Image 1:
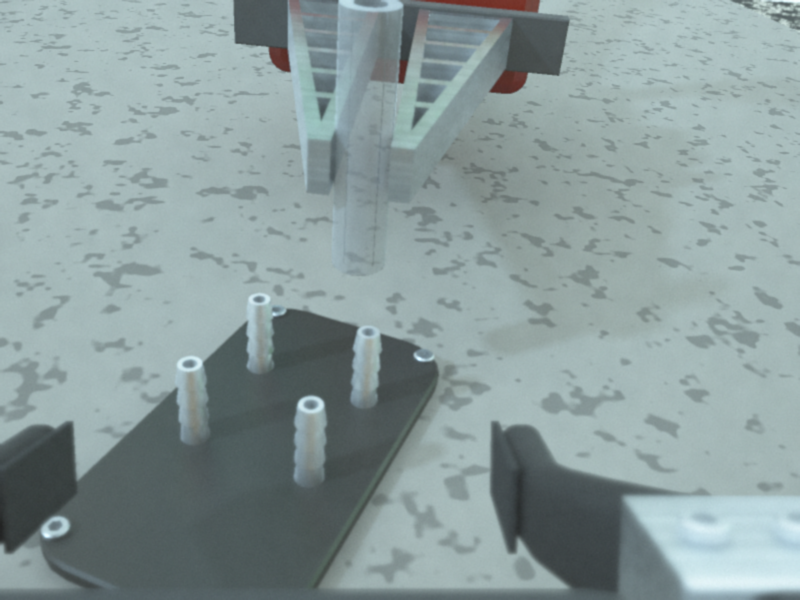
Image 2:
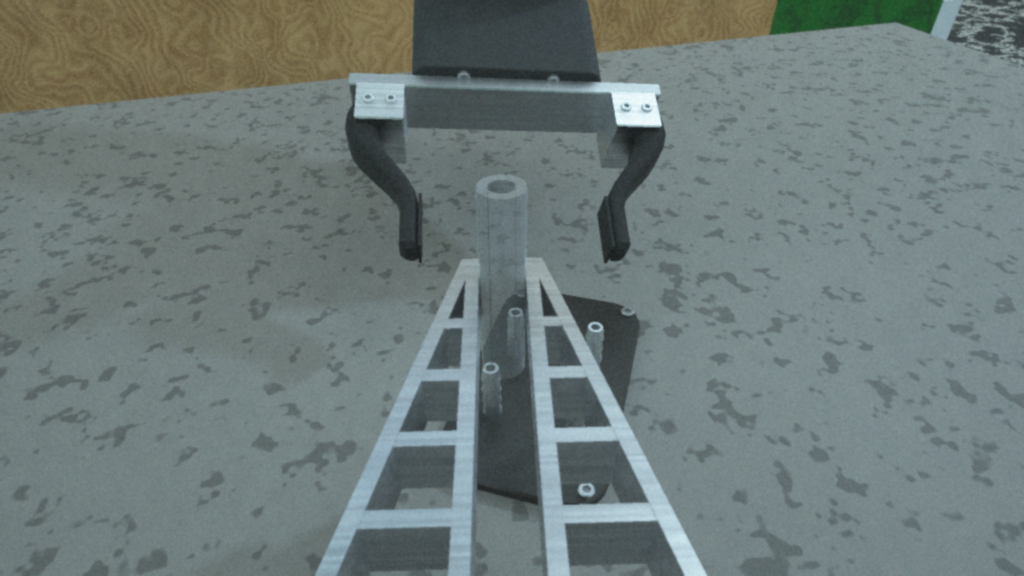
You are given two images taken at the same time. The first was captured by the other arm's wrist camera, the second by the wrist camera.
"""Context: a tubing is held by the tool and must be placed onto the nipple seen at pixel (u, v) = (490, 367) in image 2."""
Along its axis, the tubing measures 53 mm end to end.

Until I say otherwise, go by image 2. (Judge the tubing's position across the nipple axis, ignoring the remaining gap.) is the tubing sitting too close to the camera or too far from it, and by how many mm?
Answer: too close to the camera, 9.7 mm
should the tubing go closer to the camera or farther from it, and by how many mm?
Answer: farther from the camera, 9.7 mm
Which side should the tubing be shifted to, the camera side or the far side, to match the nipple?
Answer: The far side, 9.7 mm.
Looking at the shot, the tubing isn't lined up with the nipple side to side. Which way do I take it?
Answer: Left
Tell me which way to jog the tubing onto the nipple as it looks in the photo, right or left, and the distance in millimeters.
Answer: Left, 3.6 millimeters
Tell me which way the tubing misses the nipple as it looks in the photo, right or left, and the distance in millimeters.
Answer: Right, 3.6 millimeters
